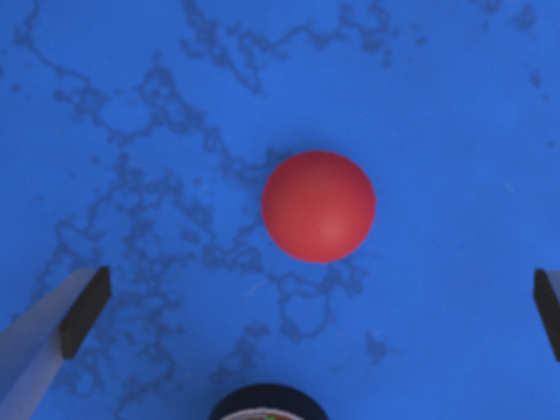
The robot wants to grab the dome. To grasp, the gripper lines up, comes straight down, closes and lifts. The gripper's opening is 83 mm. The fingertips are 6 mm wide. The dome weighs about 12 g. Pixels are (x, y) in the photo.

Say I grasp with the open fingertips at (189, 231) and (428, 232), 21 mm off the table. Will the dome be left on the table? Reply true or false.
true
